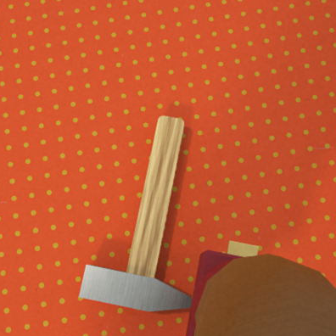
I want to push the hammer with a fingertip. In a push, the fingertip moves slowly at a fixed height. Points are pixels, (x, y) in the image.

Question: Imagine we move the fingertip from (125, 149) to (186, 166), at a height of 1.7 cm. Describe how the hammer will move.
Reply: It slides, and turns clockwise by about 20° (seen from above).

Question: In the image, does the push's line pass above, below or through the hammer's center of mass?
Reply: Above it

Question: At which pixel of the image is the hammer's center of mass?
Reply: (135, 281)

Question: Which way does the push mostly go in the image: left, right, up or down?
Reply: right
